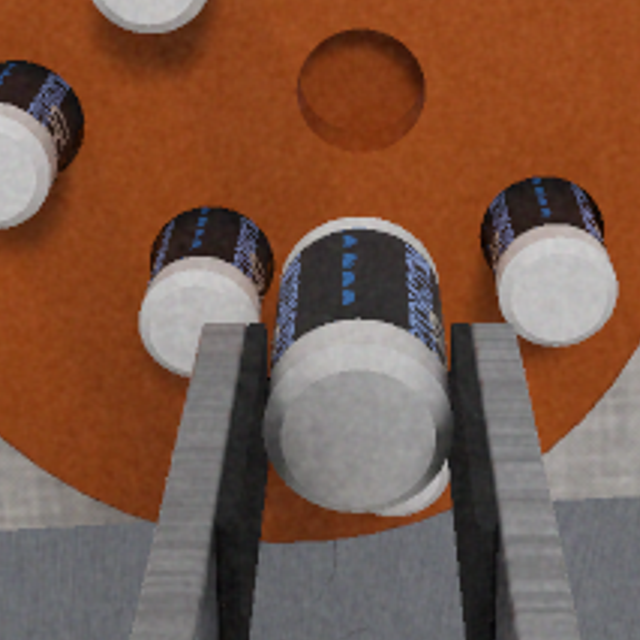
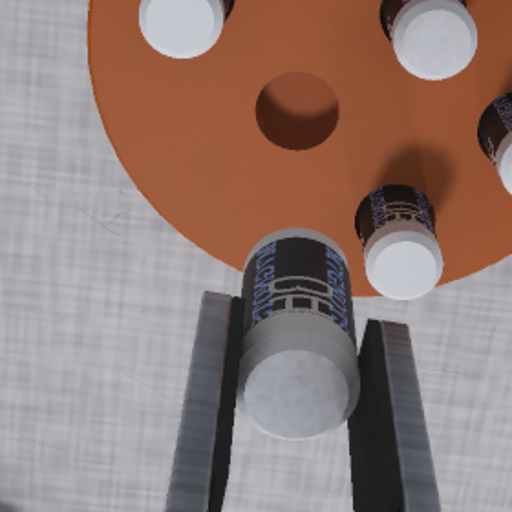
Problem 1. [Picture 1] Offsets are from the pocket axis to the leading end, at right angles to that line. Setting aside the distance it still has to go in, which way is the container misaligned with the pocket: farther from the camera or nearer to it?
Nearer
